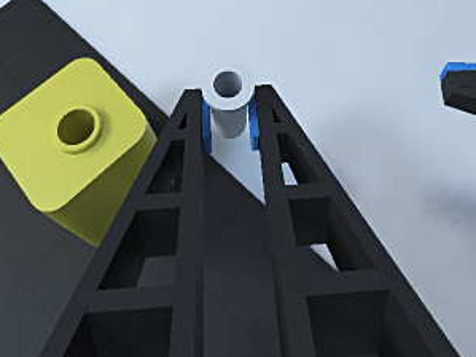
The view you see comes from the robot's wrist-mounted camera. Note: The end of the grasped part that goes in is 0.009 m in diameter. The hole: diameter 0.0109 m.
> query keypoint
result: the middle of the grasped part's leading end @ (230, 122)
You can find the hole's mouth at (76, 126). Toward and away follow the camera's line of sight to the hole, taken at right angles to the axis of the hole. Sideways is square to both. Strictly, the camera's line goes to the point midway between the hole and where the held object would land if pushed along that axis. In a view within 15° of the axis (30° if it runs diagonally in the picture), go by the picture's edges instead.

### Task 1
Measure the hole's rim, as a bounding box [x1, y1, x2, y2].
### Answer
[57, 109, 95, 145]

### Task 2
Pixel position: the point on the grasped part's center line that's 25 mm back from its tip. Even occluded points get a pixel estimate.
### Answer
(228, 89)

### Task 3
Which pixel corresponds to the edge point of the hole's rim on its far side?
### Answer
(69, 111)

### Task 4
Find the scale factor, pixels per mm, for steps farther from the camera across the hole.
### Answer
3.1

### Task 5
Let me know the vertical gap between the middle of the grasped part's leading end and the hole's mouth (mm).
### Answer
4.7 mm

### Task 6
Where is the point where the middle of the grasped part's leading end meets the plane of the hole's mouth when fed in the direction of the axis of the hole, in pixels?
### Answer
(231, 129)

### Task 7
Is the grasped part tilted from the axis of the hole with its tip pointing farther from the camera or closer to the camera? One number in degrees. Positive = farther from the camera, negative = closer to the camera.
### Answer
6

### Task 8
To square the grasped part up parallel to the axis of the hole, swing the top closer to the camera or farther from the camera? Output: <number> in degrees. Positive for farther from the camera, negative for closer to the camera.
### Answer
6

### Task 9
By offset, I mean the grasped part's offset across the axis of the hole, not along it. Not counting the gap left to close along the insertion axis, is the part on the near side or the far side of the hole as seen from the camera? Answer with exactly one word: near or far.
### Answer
near

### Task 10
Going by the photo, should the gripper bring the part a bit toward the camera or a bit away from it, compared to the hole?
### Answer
A bit away from the camera, 25.2 mm.
